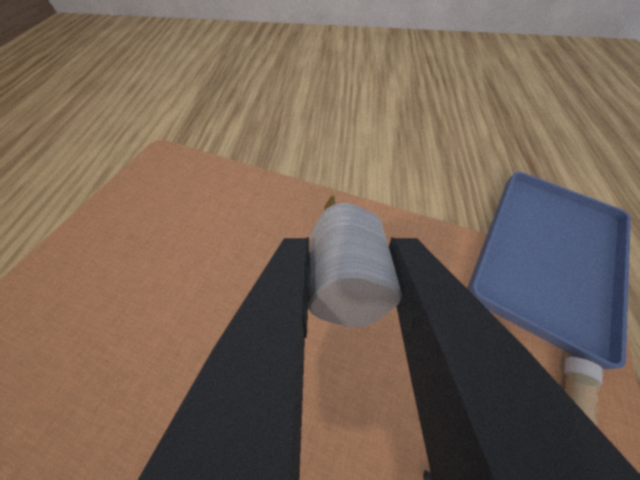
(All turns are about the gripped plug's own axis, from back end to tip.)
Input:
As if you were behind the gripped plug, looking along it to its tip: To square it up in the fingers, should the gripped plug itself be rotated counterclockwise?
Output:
yes

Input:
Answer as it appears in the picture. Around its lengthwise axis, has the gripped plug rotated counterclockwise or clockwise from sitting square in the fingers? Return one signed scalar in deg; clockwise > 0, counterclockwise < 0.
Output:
27.1
